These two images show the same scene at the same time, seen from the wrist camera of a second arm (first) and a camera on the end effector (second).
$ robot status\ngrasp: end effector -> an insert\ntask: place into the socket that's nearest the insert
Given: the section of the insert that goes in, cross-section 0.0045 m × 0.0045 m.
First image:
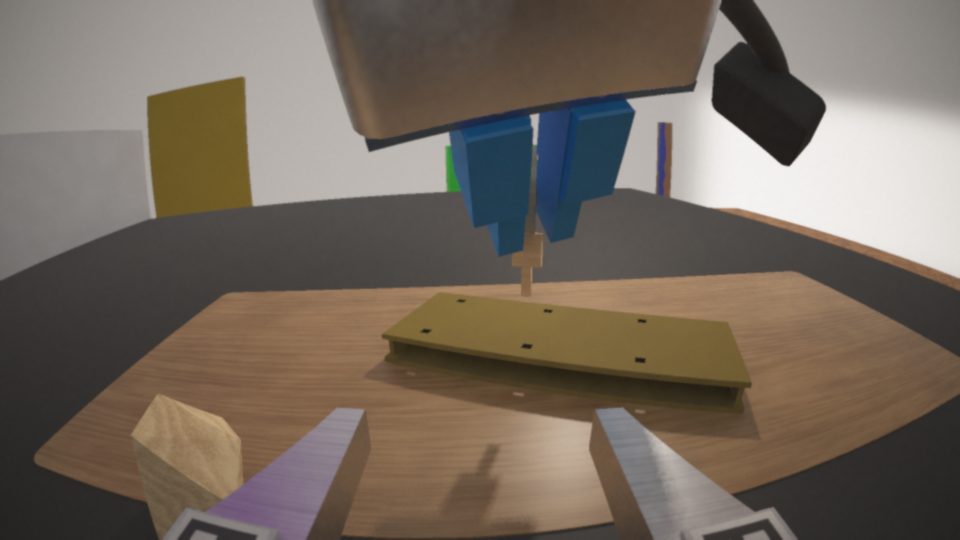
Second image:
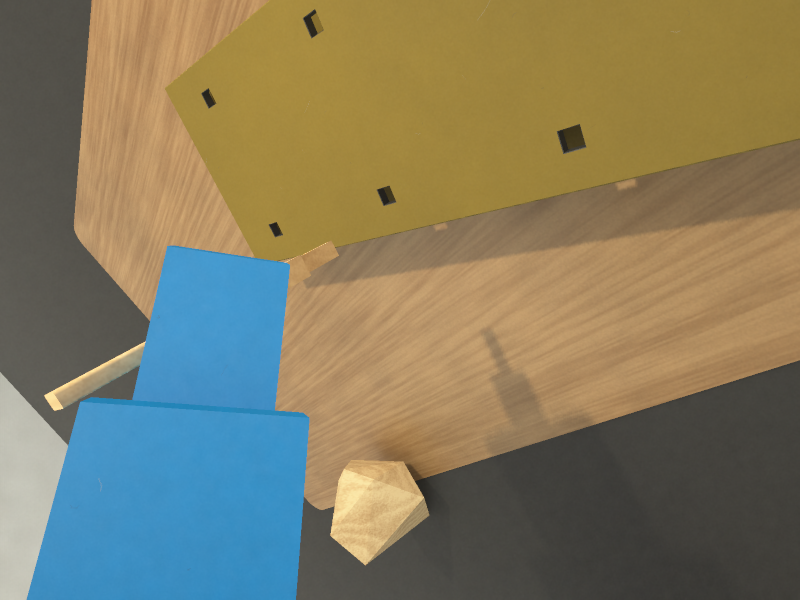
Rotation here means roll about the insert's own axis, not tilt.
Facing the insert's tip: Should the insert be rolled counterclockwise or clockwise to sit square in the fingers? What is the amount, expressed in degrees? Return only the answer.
Clockwise, 23 degrees
